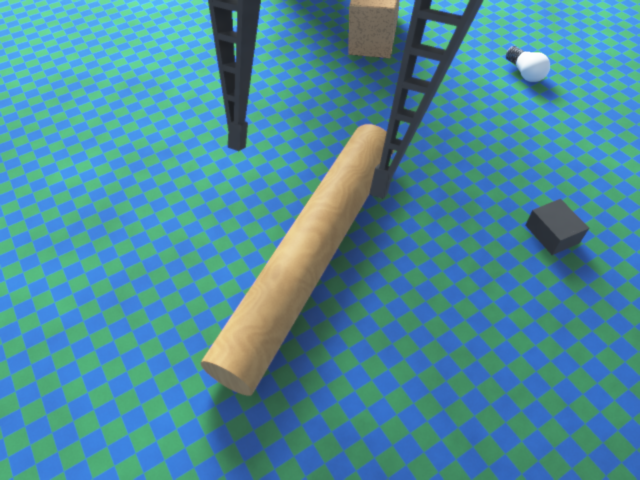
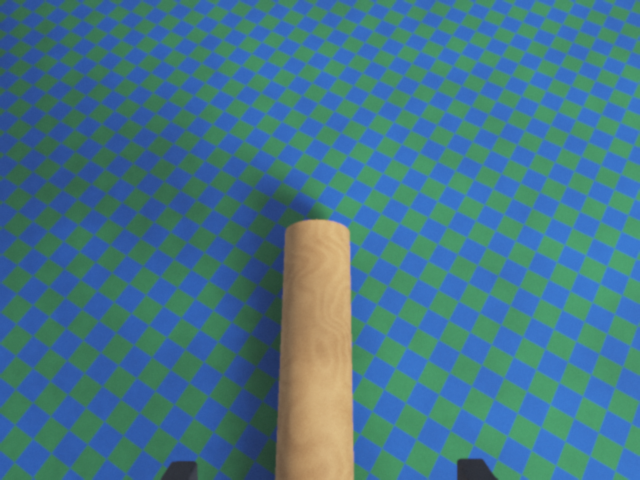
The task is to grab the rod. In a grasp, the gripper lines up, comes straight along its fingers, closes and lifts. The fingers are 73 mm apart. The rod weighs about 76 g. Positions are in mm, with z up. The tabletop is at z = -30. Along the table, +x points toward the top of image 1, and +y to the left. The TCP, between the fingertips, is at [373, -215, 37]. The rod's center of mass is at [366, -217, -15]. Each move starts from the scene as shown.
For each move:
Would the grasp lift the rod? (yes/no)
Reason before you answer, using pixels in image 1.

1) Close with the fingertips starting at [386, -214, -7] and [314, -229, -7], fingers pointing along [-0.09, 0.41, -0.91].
Open fingertips: [306, 207] and [334, 313]
Their height above the table: 23 mm
Way in: a finger hits the rod at [315, 199].
Answer: no

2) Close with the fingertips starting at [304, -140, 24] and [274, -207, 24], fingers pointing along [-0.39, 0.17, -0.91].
Open fingertips: [139, 304] and [283, 364]
Their height above the table: 54 mm
Way in: clear.
Between the pads: nothing. They close 55 mm to the side of it.
Answer: no

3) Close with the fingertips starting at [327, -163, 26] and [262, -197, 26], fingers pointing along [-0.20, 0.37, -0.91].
Open fingertips: [195, 257] and [256, 389]
Their height above the table: 56 mm
Way in: clear.
Between the pads: nothing. They close 28 mm short of it.
Answer: no

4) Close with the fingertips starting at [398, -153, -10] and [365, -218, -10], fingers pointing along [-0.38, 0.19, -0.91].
Open fingertips: [208, 196] and [313, 237]
Their height above the table: 20 mm
Way in: a finger hits the rod at [320, 219].
Answer: no
